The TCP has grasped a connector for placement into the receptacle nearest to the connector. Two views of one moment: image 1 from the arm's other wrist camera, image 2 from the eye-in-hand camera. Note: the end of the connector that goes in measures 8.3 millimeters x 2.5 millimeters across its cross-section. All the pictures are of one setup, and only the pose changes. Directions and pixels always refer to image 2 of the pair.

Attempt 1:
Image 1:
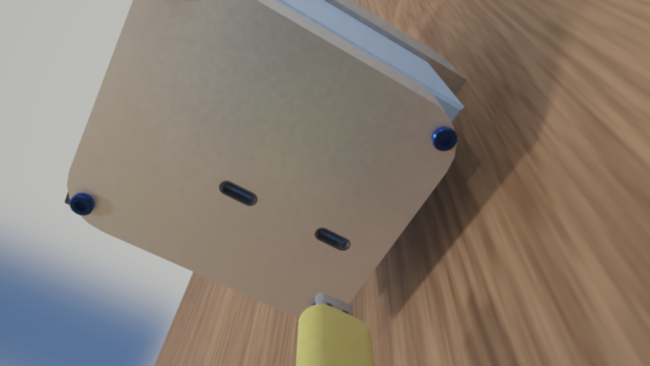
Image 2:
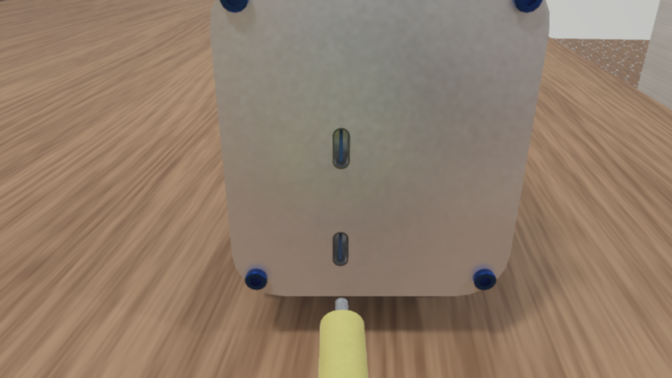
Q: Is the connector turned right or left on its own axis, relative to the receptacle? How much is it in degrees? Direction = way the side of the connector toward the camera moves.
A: 0 degrees
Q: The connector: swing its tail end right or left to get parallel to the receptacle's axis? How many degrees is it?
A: 0 degrees
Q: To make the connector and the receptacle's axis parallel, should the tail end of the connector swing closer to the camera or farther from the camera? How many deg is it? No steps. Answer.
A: 0 degrees
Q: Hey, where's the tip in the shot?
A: (341, 314)
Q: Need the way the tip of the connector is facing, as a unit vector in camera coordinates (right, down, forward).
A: [0.00, -0.44, 0.90]

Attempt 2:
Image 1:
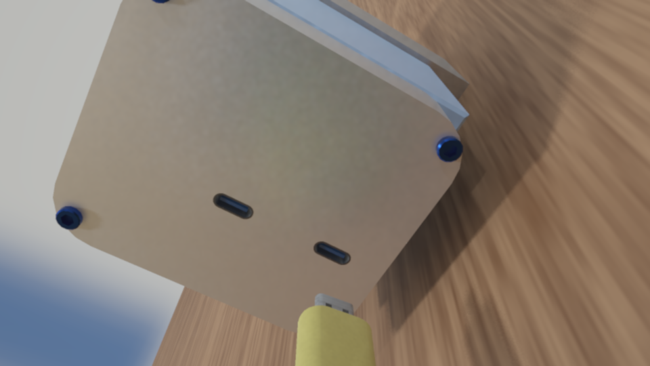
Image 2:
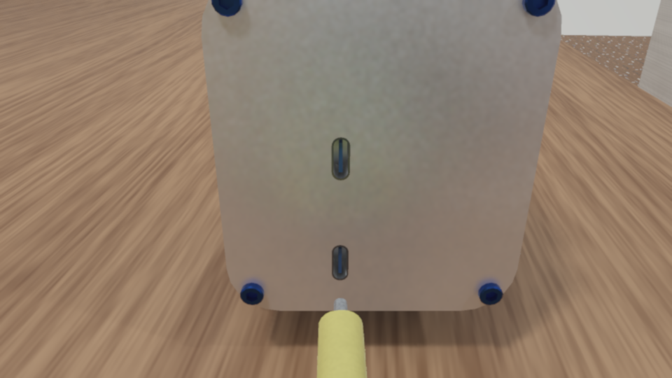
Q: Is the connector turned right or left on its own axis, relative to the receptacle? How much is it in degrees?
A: Left, 5 degrees
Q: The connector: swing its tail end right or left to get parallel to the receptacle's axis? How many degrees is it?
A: 0 degrees
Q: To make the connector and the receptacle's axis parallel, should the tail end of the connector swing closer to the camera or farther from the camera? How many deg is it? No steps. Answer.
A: 0 degrees
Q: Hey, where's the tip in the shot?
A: (341, 314)
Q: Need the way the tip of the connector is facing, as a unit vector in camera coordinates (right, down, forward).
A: [0.00, -0.44, 0.90]

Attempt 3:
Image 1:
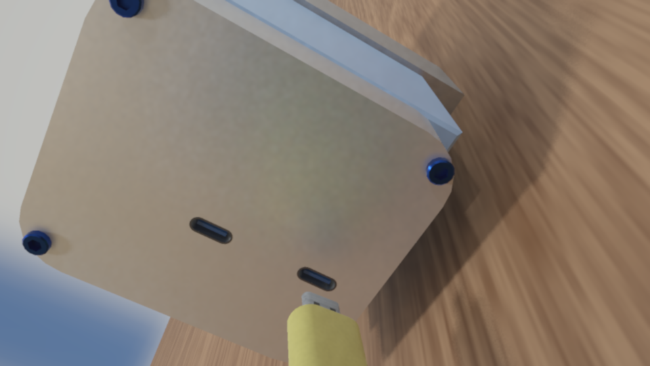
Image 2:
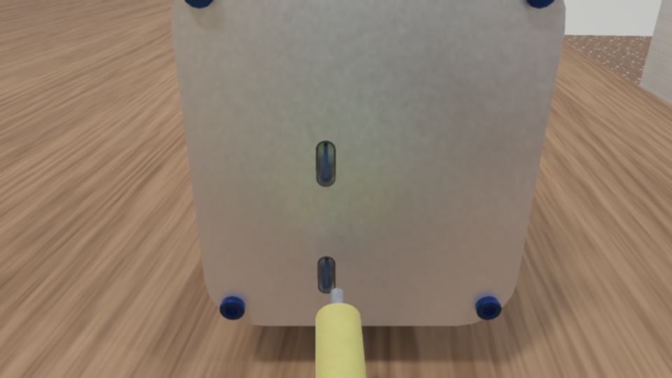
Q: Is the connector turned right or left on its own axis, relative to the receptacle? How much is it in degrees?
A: 0 degrees
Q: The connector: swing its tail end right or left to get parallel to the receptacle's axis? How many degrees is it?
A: Left, 2 degrees
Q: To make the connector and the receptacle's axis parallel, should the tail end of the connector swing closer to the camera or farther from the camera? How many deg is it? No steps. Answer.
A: Closer, 5 degrees
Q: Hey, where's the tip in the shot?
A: (336, 303)
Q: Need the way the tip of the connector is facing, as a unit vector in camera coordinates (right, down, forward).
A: [-0.03, -0.52, 0.86]
